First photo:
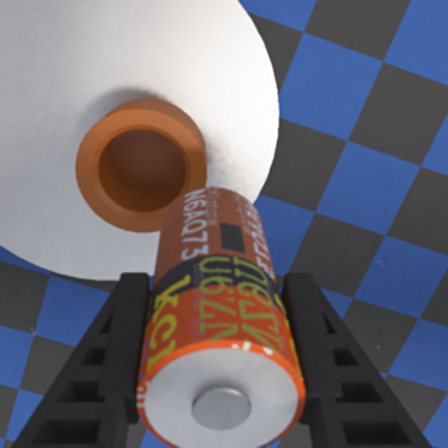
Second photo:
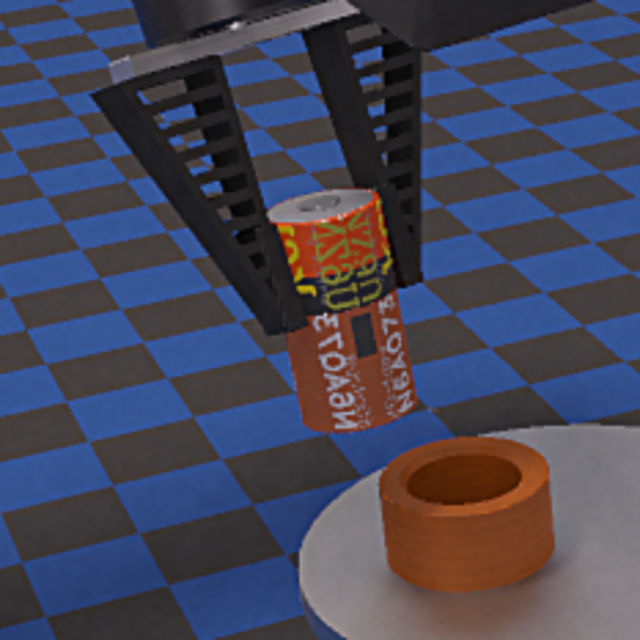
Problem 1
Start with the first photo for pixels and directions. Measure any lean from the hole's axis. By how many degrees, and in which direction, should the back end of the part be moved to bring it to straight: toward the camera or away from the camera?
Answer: 7°, toward the camera

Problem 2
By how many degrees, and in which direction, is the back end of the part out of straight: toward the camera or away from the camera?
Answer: 7°, away from the camera

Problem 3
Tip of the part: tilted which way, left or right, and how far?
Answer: 2° to the left

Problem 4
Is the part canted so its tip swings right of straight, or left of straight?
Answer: Left

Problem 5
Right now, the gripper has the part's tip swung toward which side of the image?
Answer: Left

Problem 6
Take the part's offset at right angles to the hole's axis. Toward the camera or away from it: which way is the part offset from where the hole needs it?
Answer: Away

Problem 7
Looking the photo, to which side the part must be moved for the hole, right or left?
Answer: Left

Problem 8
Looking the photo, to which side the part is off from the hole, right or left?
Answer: Right

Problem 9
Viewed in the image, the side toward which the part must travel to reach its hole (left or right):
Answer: Left
